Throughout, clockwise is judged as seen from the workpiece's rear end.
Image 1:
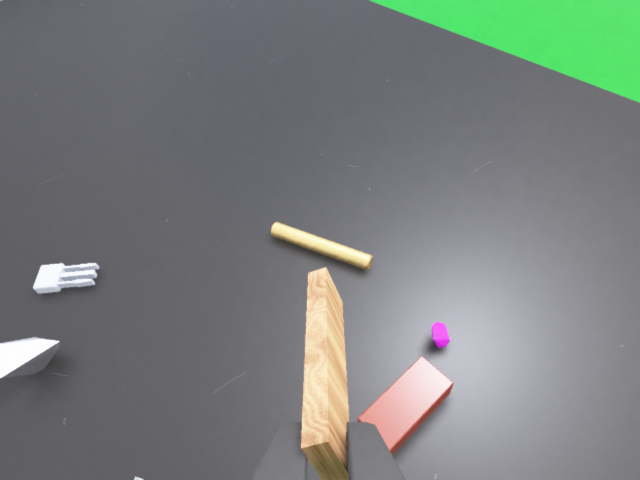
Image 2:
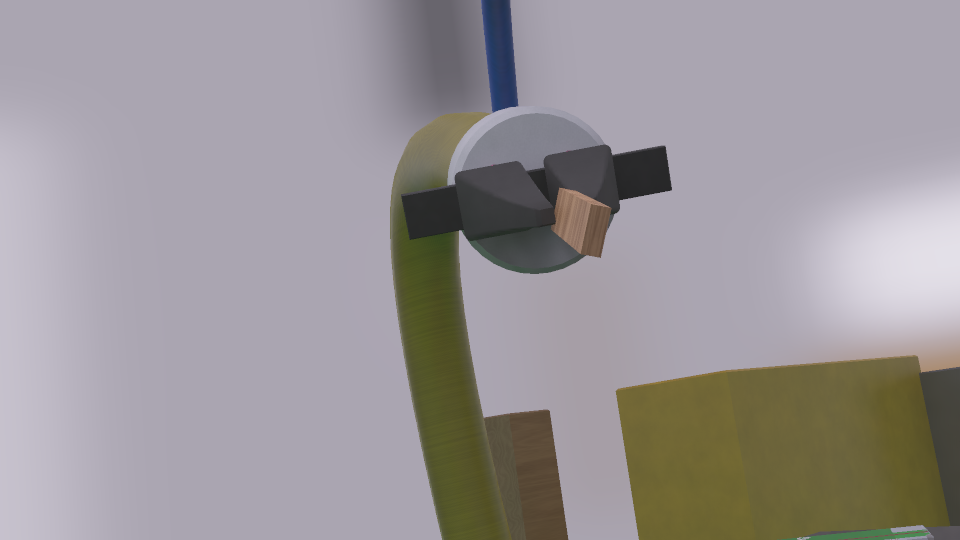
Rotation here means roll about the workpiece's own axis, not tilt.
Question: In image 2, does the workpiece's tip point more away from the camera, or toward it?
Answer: toward
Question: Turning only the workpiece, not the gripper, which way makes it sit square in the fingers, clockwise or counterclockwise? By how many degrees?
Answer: 21° clockwise
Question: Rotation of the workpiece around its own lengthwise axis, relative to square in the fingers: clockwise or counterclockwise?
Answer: counterclockwise
